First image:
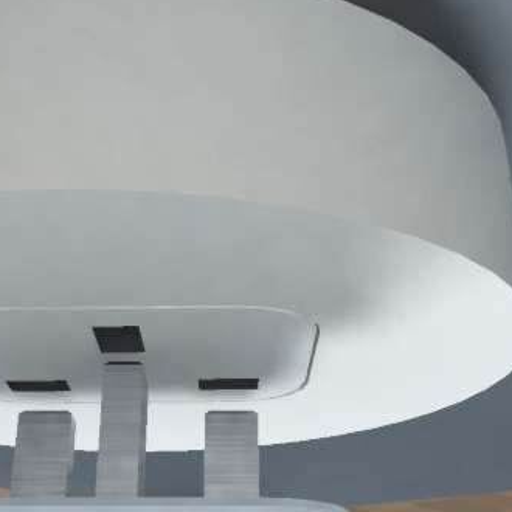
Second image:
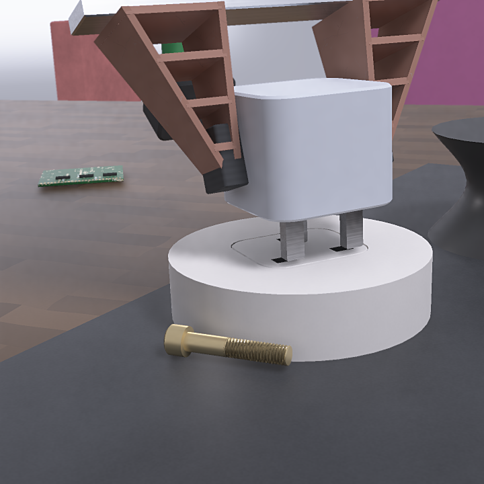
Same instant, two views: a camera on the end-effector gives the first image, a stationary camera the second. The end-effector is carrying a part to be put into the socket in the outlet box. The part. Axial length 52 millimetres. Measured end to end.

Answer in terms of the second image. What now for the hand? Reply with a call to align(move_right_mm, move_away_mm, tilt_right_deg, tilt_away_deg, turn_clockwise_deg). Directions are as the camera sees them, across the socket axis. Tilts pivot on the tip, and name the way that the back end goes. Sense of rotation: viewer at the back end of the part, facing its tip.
align(-3.1, 4.8, 1, -1, 0)
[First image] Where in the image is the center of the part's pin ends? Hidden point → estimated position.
x=133, y=391
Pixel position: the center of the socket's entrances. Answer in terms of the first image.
x=126, y=361
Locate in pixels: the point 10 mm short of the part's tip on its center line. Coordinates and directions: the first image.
x=128, y=484
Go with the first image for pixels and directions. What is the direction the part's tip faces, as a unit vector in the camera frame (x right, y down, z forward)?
[0.00, -0.87, 0.50]
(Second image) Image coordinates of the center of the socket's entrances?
x=298, y=246
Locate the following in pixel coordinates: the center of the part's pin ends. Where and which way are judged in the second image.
x=307, y=245
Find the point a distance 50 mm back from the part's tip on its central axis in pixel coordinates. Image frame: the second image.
x=302, y=93
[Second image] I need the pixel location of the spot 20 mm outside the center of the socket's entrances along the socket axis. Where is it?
x=297, y=188
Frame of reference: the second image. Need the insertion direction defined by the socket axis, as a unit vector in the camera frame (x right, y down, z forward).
[0.04, 0.96, 0.29]
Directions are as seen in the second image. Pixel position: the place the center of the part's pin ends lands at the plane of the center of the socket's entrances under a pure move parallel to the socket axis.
x=307, y=250
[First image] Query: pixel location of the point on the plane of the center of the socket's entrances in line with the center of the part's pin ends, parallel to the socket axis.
x=133, y=376
